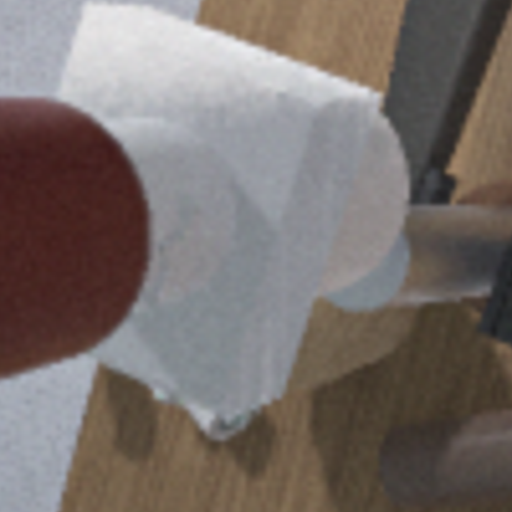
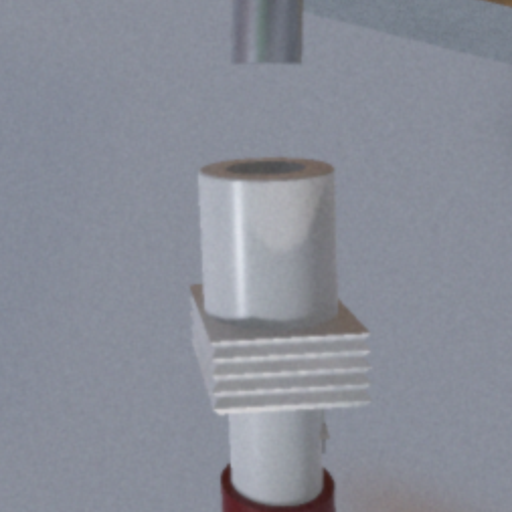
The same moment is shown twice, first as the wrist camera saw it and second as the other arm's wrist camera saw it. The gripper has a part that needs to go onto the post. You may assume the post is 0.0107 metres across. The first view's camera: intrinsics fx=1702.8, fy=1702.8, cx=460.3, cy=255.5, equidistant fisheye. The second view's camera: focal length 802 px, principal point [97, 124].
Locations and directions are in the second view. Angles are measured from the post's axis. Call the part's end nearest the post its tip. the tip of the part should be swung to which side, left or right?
right
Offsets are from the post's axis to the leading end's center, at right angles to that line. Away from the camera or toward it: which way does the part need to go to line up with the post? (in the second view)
away
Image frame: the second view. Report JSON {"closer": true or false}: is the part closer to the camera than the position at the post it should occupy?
{"closer": true}
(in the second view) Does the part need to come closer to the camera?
No.
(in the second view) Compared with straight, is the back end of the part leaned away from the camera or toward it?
Away from the camera
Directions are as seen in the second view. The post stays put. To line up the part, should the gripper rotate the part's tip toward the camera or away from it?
Rotate the tip 4.1° away from the camera.
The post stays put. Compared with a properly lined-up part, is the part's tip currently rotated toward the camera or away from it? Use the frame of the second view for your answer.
The tip is rotated 4.1° toward the camera.
